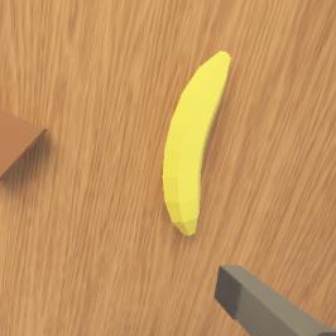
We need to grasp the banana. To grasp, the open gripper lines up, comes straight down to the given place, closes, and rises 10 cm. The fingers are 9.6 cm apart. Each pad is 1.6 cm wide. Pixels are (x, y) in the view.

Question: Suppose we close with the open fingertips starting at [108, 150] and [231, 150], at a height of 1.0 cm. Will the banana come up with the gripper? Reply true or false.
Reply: true
